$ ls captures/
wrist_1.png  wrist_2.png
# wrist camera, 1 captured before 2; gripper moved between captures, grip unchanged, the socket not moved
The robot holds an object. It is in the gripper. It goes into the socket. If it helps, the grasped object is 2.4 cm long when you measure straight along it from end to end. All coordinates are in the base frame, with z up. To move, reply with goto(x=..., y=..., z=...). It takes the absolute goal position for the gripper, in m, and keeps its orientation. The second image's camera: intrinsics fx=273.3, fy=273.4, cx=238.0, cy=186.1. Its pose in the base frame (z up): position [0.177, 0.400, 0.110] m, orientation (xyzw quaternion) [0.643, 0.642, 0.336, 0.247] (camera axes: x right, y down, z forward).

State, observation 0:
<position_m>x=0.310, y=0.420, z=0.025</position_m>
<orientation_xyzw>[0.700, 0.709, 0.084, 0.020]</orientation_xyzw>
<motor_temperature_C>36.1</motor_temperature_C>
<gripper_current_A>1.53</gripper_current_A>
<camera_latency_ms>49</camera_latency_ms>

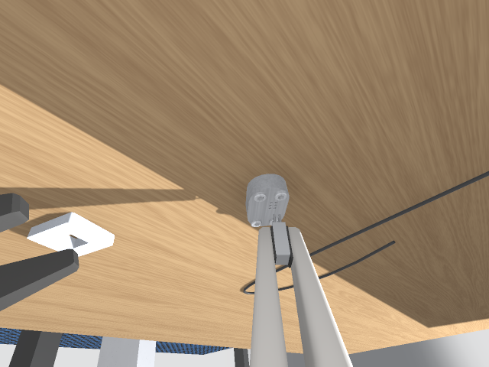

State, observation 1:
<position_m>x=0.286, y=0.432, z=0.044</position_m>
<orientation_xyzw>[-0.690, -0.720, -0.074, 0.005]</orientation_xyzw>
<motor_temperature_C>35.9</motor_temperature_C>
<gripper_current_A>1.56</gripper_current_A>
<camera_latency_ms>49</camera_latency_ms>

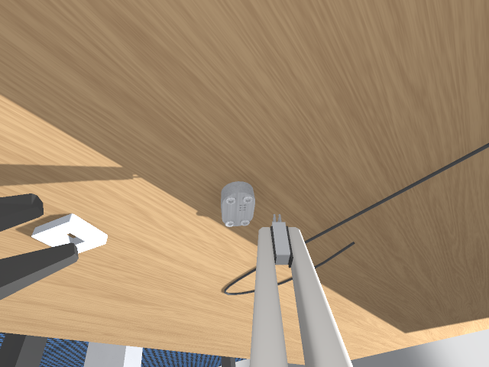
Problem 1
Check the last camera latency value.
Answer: 49 ms
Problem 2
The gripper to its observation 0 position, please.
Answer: goto(x=0.310, y=0.420, z=0.025)
